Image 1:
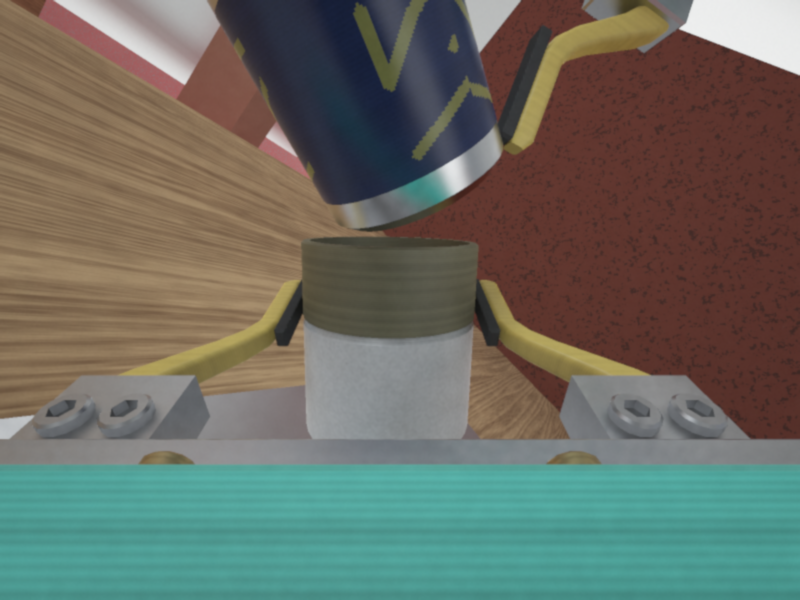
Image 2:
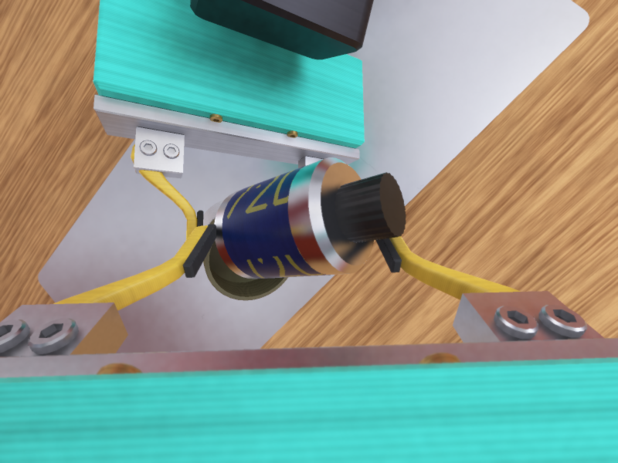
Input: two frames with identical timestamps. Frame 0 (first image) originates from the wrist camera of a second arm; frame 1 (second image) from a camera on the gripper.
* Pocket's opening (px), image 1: (390, 240)
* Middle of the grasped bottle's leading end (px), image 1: (417, 188)
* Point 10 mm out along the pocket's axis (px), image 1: (391, 194)
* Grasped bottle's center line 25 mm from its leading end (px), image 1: (353, 36)
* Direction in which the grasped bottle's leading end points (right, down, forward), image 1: [0.41, 0.76, 0.51]
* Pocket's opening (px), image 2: (253, 257)
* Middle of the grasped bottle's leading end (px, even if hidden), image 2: (250, 234)
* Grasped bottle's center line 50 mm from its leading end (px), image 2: (377, 207)
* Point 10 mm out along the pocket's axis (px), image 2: (260, 265)
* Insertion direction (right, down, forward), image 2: [-0.42, -0.20, 0.88]
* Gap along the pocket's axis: 10 mm
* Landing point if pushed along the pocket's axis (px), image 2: (244, 227)
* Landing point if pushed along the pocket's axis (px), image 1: (416, 245)

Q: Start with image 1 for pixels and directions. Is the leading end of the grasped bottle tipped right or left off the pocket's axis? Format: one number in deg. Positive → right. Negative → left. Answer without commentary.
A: 25

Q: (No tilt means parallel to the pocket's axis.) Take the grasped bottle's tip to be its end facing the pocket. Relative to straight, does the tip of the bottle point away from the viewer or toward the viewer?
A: away

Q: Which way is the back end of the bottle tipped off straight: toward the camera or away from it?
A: The back end is tipped toward the camera.

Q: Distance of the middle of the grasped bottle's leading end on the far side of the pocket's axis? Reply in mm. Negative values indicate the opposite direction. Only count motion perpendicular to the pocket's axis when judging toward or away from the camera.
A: -12

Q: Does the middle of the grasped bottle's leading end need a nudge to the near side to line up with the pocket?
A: No

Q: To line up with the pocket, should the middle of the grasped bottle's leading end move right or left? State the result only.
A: Left
